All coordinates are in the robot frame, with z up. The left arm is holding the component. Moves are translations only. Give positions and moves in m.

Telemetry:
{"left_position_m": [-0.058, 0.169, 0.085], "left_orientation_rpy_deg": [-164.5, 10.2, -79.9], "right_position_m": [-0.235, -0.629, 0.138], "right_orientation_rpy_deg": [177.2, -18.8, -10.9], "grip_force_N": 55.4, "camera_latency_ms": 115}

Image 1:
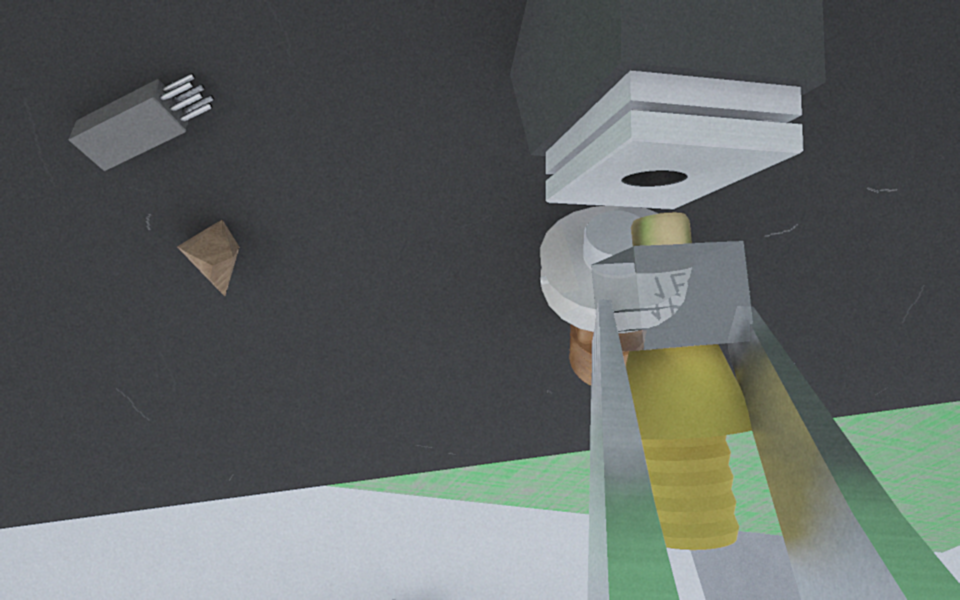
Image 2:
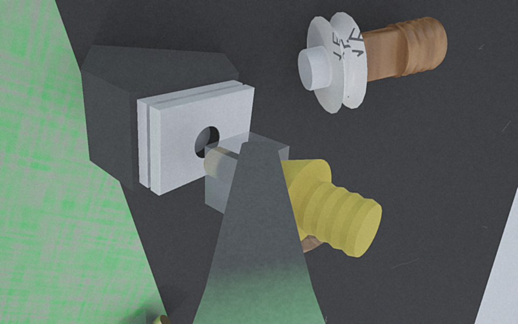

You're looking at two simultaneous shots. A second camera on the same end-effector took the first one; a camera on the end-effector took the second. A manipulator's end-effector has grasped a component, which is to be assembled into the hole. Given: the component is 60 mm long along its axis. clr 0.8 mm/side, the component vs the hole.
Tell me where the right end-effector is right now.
[-0.235, -0.629, 0.138]
